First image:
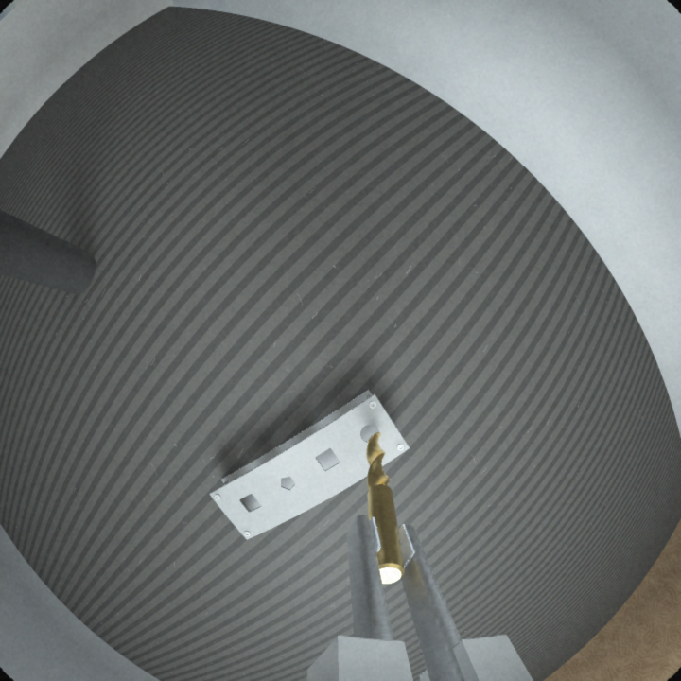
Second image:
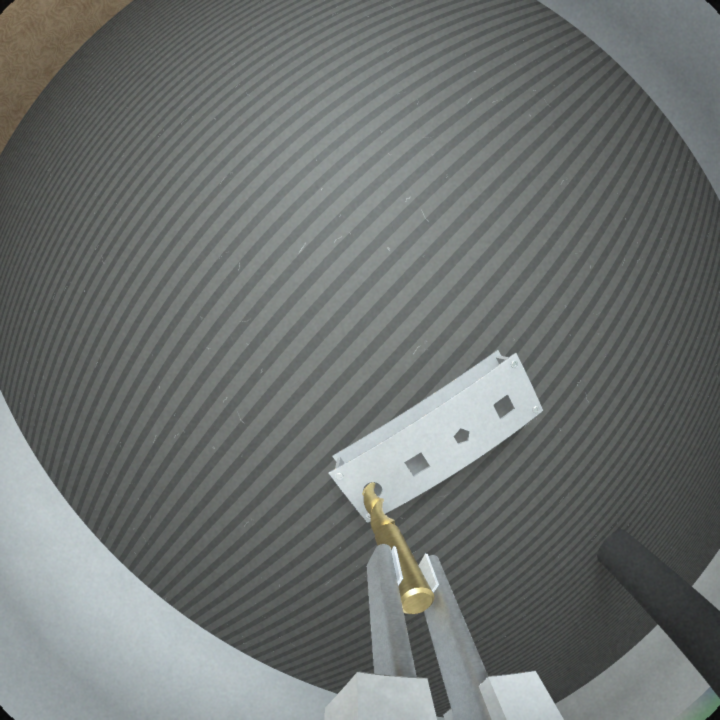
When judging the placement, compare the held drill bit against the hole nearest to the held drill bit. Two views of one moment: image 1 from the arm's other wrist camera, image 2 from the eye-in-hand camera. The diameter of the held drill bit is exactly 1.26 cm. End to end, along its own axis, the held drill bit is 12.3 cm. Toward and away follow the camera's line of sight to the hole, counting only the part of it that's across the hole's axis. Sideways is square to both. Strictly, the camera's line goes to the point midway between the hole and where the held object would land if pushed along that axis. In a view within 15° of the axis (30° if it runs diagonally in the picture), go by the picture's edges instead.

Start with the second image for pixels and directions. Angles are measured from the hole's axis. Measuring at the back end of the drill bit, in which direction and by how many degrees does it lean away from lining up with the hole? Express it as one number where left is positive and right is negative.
-7°

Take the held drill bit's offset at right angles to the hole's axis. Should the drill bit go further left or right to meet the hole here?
right

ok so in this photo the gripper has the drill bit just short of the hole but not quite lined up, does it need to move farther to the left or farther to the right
farther to the right

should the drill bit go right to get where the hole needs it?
yes

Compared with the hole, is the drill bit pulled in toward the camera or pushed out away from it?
Pulled in

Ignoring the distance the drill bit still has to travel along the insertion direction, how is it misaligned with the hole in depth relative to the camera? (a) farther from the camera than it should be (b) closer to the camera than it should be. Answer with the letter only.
b

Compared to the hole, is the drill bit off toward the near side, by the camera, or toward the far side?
Toward the near side, 3.1 mm.

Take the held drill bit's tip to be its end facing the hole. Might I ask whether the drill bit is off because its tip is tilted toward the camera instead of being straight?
No
